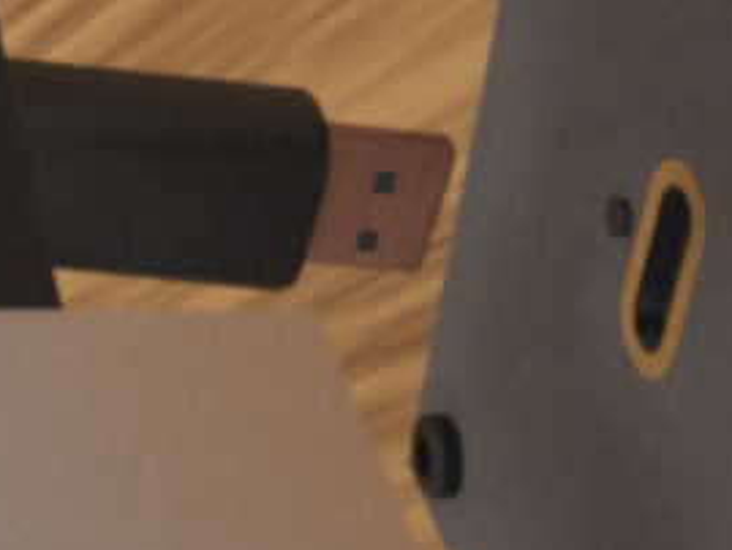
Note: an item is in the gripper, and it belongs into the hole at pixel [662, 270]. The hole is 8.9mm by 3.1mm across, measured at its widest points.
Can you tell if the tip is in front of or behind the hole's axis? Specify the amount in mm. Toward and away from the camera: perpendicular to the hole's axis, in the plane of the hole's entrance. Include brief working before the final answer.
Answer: Tip at (433, 205), hole at (662, 270)
Gap along the axis ≈ 6.9 mm
Pushed straight in, it lands at (564, 204)
Its miss has a component of 93.5 px away from the viewer
Scale that way ≈ 9.2 px/mm
Offset = 93.5 / 9.2 = 10.2 mm
=> Behind, 10.2 mm
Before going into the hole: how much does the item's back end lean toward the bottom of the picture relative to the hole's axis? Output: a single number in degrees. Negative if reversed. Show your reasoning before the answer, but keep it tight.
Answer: Tip at (433, 205)
20 mm back along its center line: (53, 165)
If it were straight, that would be at (51, 206)
The difference has a component of 41.1 px toward the top of the picture
At about 19.27 px/mm, that's 41.1 / 19.27 = 2.1 mm
Its back end leans asin(2.1 / 20) = 6° that way, so its tip points toward the bottom of the picture
=> -6
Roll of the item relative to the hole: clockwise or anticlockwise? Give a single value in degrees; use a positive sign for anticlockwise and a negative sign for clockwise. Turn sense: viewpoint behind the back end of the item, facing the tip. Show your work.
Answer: Across its tip, its midline runs from (413, 268) to (454, 138)
Matched to the hole, that would run from (413, 269) to (453, 138)
So it's rolled about 1° clockwise
=> -1
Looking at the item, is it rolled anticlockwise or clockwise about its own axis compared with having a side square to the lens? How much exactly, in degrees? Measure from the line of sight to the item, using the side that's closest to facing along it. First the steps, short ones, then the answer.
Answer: Across its tip, its midline runs from (413, 268) to (454, 138)
Square to the camera, that would run from (427, 283) to (439, 126)
So it's rolled about 32° clockwise
=> Clockwise, 32°
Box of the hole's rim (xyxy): [634, 184, 692, 354]
